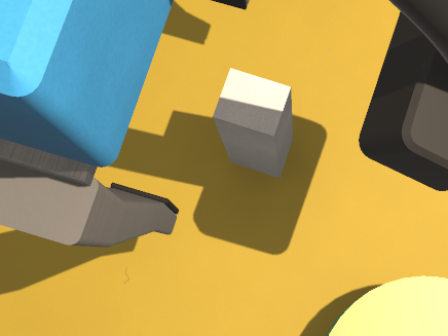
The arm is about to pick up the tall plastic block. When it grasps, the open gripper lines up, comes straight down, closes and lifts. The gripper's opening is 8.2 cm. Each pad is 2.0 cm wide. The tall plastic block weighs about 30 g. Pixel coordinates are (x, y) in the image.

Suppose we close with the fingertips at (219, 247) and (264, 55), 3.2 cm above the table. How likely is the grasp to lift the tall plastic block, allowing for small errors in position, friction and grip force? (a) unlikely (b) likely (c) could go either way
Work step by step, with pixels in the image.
Way in: clear.
The fingers overlap it by 4.5 cm from their tips.
Width at the pads: 2.0 cm
Once gripped, the pads press on it head-on.
Weight: about 30 g
Center of mass: (257, 128), 0.6 cm horizontally from the middle of where it's gripped
The pads can hold that.
Answer: b
